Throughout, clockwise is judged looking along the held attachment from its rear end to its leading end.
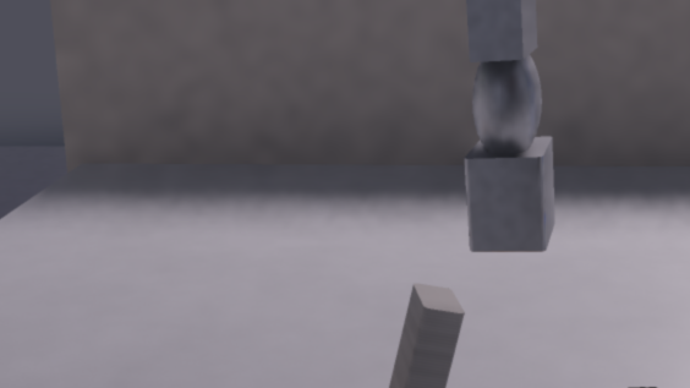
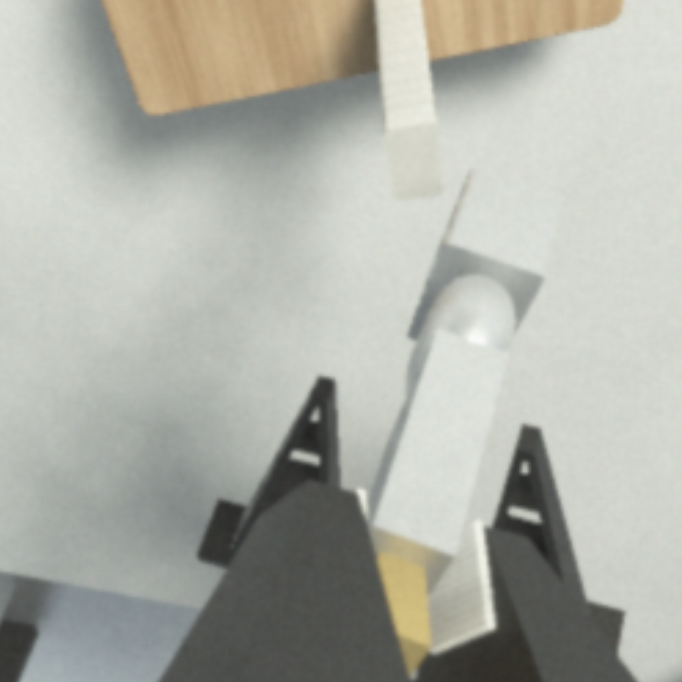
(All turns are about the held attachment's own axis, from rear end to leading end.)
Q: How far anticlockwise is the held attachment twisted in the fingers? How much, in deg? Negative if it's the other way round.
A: 22
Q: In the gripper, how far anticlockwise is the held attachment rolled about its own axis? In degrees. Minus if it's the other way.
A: 22
